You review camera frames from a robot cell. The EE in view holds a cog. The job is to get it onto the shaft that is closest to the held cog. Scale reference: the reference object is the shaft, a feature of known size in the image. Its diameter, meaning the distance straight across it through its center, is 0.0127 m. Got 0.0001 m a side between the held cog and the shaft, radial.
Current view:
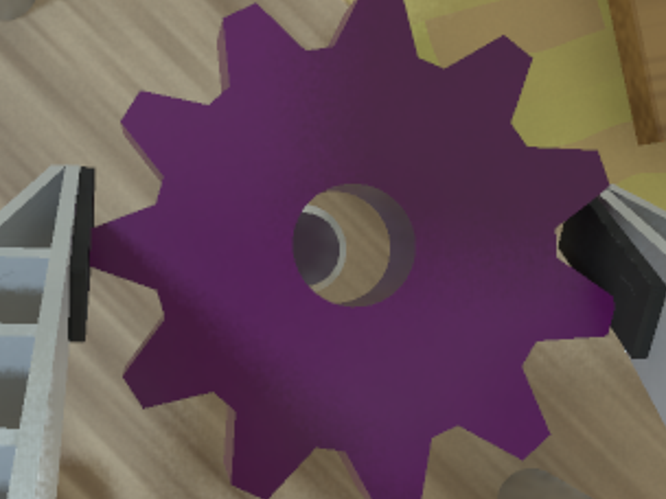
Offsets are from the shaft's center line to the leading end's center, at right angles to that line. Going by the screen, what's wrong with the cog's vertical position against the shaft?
It's high
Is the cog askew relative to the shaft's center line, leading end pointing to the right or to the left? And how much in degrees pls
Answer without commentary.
2° right
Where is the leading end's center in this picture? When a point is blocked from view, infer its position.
x=334, y=246
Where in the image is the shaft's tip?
x=303, y=249
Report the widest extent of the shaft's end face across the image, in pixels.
74
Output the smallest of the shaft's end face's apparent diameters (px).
73
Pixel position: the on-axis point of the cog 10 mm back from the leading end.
x=349, y=245
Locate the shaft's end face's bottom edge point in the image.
x=303, y=286
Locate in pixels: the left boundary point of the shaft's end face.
x=266, y=249
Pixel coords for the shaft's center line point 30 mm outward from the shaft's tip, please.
x=348, y=256
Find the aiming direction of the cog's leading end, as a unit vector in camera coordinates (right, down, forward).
[0.00, 0.10, 0.99]
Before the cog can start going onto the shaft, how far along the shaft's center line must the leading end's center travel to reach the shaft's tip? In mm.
Hard to tell from nearly end-on: probably 21 to 38 mm. A look from the side would settle it.
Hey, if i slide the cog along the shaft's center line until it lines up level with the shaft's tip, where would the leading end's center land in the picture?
x=297, y=242
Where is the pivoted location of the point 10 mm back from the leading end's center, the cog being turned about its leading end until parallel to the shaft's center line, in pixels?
x=353, y=249
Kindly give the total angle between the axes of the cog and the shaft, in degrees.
3
